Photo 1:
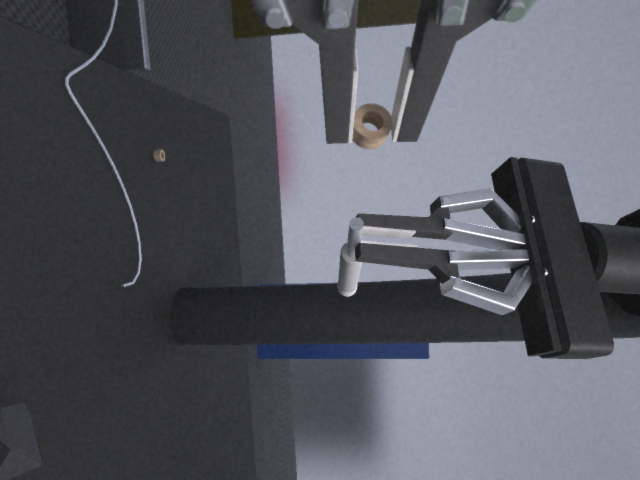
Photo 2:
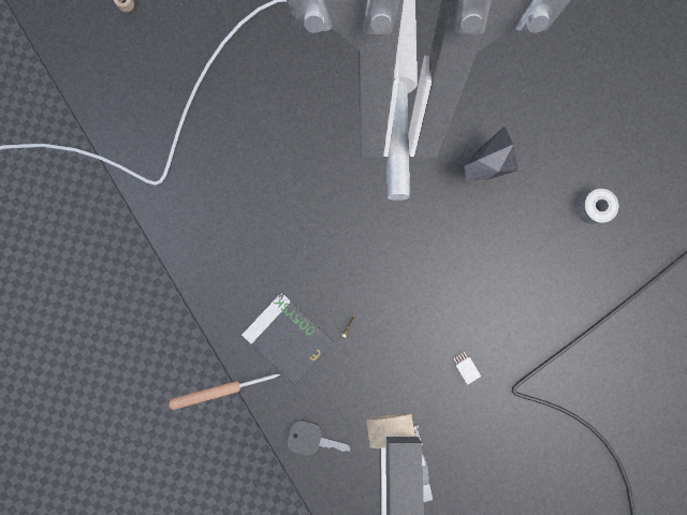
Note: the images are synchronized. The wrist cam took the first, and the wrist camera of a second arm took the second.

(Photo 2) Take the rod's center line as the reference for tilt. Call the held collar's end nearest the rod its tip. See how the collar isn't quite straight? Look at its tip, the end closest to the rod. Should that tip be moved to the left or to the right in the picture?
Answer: Right
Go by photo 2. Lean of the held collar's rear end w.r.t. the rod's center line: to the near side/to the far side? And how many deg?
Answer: near side, 6°
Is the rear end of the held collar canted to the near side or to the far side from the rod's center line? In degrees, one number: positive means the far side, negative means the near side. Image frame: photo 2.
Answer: -6
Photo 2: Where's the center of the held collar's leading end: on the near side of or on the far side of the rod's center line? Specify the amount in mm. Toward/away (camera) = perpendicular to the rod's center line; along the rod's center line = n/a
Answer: 0 mm
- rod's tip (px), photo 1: (356, 223)
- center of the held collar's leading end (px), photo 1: (368, 132)
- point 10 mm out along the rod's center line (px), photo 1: (357, 215)
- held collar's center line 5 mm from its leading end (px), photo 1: (370, 125)
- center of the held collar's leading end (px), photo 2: (388, 416)
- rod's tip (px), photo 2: (398, 197)
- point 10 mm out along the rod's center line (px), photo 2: (399, 226)
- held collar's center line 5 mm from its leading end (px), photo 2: (391, 432)
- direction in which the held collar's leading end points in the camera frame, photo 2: [-0.14, -0.95, 0.26]
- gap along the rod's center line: 71 mm
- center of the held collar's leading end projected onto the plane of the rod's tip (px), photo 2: (385, 197)
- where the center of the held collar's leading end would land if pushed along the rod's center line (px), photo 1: (356, 216)
